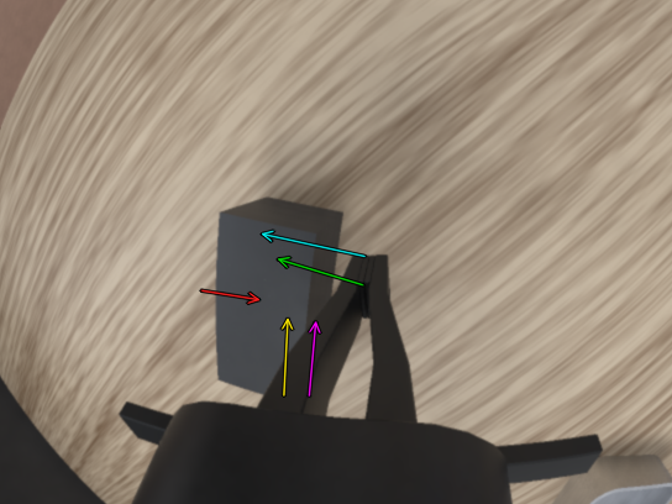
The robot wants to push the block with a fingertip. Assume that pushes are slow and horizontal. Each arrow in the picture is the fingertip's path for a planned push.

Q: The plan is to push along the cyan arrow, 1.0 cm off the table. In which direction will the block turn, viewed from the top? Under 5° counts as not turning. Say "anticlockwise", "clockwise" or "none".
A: anticlockwise
